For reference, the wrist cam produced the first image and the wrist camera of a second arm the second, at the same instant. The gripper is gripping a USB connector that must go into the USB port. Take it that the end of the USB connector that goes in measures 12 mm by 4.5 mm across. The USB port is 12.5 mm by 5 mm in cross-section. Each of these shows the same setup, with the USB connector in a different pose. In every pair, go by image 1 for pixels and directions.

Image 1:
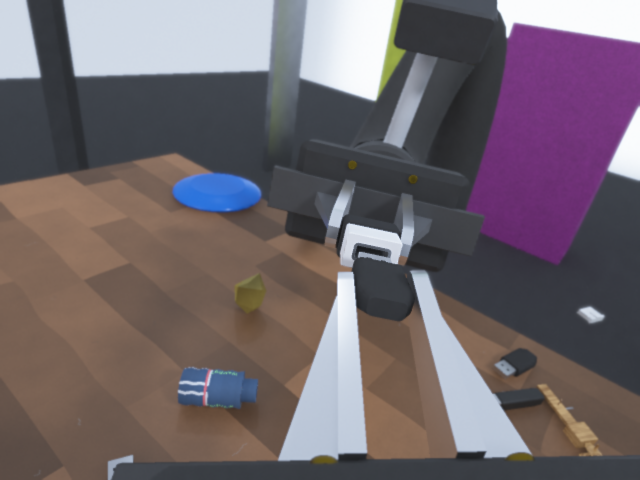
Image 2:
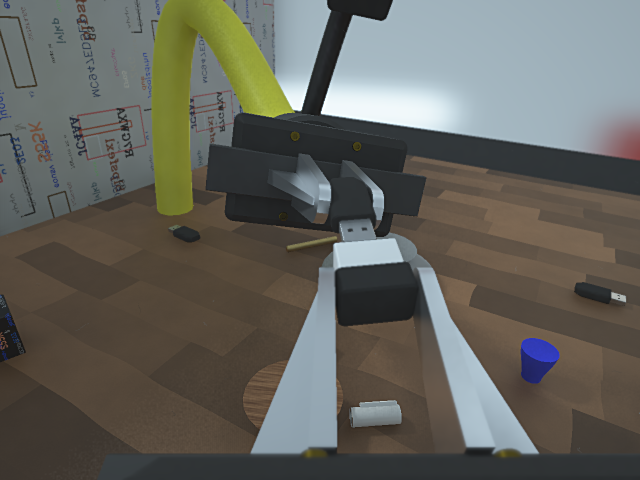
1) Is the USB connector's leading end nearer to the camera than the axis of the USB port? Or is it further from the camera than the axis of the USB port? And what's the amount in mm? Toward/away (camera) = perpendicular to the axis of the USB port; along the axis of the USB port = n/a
0.2 mm further
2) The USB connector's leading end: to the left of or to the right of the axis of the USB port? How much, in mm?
0.2 mm right
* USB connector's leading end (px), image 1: (373, 260)
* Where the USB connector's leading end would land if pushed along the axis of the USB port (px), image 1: (372, 255)
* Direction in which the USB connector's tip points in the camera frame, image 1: [0.01, -0.30, 0.95]

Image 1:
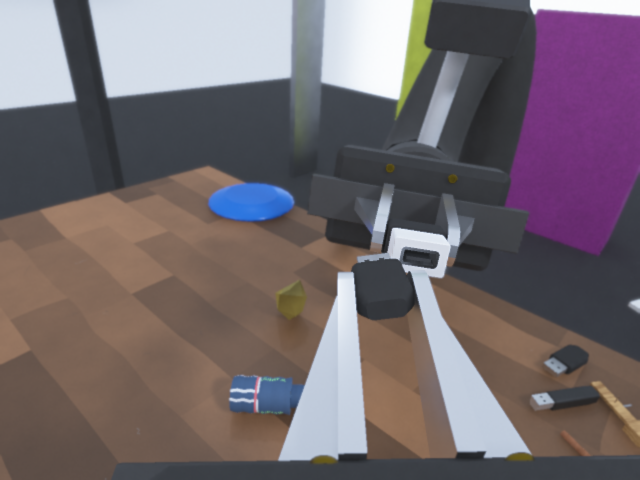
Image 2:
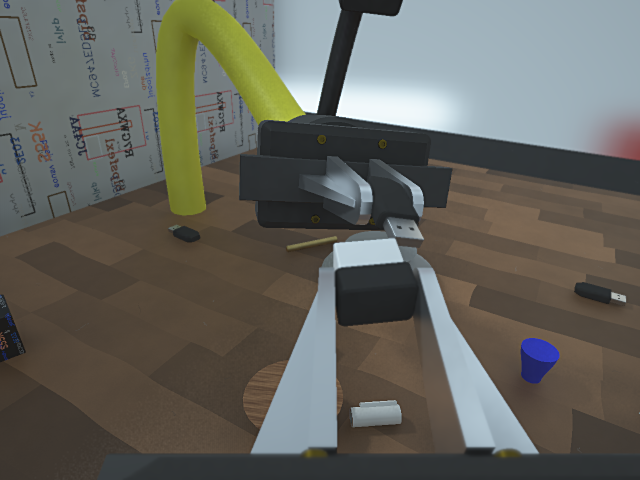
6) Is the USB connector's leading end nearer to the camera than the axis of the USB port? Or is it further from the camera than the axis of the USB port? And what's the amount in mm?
6.4 mm nearer
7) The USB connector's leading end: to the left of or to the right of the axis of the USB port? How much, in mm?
16.9 mm left
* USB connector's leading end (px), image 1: (373, 260)
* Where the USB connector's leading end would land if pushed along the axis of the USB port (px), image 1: (372, 254)
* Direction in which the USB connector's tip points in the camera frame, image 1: [0.01, -0.30, 0.95]
